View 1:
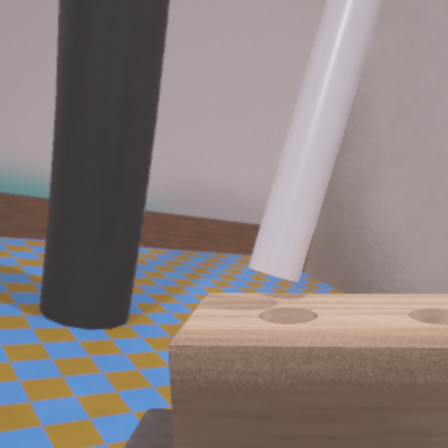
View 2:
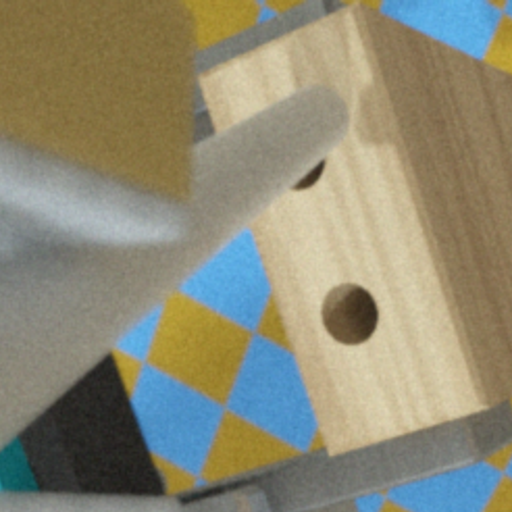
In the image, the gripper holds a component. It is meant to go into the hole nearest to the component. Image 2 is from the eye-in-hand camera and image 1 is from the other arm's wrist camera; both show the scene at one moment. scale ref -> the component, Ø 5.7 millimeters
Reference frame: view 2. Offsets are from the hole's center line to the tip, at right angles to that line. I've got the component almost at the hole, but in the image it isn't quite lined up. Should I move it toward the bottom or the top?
bottom

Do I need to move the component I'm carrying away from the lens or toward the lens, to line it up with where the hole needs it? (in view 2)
I need to move it away from the lens.

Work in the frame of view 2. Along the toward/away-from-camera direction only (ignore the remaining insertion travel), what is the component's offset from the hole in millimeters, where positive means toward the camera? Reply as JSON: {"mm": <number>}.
{"mm": 3}

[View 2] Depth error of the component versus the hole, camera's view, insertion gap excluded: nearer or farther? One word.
nearer

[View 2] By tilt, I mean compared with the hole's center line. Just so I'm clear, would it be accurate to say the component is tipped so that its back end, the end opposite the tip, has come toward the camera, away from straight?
Yes

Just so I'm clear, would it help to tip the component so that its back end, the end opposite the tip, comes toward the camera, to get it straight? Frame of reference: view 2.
No

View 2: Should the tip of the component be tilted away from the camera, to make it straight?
No

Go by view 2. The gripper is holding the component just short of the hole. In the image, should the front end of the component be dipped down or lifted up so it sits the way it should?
down

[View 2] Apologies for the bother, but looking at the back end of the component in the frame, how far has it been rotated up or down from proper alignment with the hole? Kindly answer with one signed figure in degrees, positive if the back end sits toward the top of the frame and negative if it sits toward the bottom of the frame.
-10°
